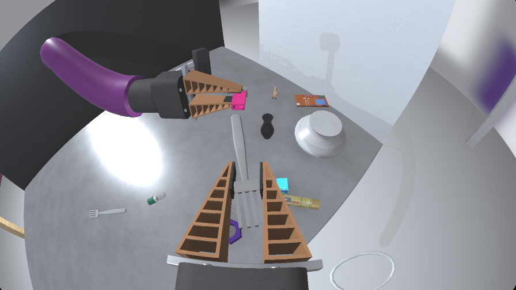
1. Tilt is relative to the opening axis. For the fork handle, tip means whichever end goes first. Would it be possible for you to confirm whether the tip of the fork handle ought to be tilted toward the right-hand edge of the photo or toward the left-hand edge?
It ought to be tilted toward the right-hand edge.
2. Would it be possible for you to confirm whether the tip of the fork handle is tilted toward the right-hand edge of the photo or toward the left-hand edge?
It is tilted toward the left-hand edge.
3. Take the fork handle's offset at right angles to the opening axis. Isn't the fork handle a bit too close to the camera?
Yes
